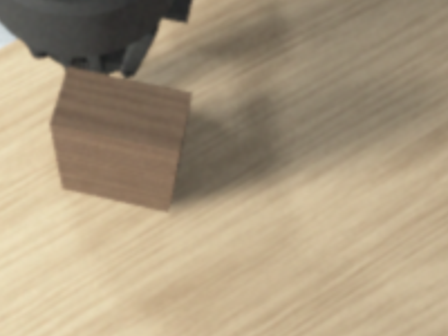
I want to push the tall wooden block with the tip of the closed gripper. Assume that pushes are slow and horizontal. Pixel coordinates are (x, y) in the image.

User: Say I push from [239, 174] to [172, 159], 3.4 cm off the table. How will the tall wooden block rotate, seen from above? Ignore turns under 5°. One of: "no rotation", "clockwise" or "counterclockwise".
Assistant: no rotation
